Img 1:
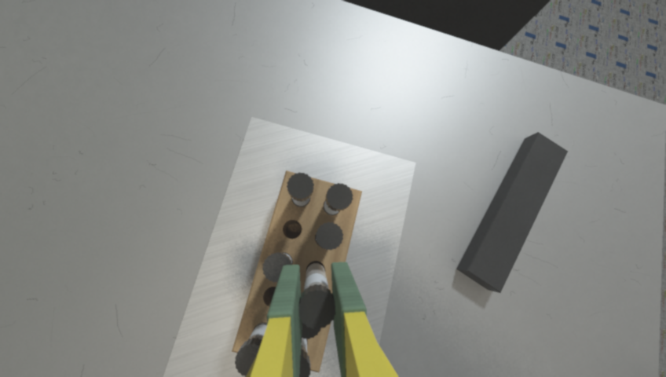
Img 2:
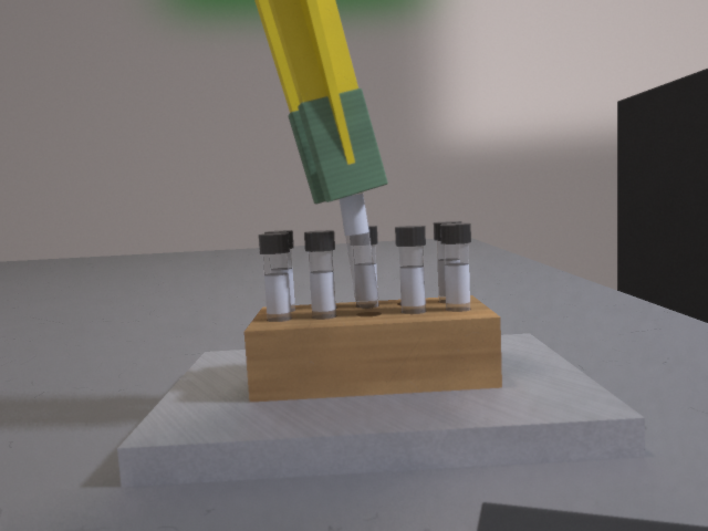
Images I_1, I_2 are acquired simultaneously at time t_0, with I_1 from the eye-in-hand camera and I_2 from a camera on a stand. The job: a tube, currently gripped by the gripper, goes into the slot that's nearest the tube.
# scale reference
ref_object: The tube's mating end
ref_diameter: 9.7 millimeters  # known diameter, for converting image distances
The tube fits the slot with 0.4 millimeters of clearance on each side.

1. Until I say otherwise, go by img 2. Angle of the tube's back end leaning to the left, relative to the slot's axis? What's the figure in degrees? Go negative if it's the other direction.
6
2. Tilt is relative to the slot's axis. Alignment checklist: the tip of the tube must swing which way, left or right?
left
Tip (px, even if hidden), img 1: x=315, y=271
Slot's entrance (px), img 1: x=315, y=270
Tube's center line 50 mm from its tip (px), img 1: x=316, y=298
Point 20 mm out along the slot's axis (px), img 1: x=317, y=274
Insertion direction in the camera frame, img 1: [-0.10, 0.19, 0.98]
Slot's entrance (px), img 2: x=369, y=314
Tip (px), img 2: x=368, y=308
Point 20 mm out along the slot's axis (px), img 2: x=366, y=265
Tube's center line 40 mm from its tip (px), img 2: x=353, y=211
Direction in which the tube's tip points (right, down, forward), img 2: [0.16, 0.98, 0.11]
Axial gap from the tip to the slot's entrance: 2 mm
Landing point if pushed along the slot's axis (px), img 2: x=368, y=314
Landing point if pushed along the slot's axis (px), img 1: x=315, y=270
